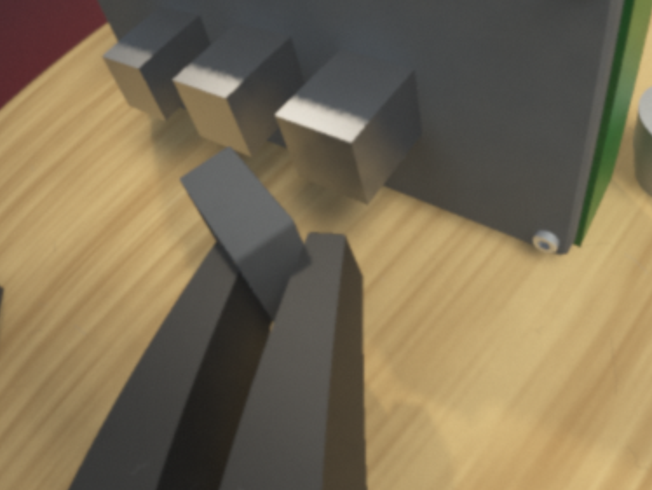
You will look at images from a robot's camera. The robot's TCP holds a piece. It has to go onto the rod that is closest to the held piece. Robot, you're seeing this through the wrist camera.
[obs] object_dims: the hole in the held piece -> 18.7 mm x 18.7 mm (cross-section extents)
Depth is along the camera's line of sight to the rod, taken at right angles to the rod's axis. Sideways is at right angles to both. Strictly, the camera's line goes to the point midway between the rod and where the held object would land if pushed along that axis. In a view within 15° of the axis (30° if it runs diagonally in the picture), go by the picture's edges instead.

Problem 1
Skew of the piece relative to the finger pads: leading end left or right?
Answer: right

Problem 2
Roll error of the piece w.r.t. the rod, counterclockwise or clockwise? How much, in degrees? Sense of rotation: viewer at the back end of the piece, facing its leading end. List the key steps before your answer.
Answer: Across its leading end, its midline runs from (249, 188) to (314, 265)
Matched to the rod, that would run from (248, 187) to (314, 266)
So it's rolled about 2° counterclockwise
Answer: 2 degrees counterclockwise

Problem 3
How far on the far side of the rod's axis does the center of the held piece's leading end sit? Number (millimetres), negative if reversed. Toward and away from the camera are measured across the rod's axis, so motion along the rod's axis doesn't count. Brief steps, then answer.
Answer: Leading end at (278, 224), rod at (322, 160)
Gap along the axis ≈ 13.3 mm
Pushed straight on, it lands at (317, 175)
Its miss has a component of 14.1 px away from the camera
Scale that way ≈ 2.25 px/mm
Offset = 14.1 / 2.25 = 6.3 mm
Answer: 6.3

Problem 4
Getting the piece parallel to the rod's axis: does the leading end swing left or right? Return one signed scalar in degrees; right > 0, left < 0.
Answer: -17

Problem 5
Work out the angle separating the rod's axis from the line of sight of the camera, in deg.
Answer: 63
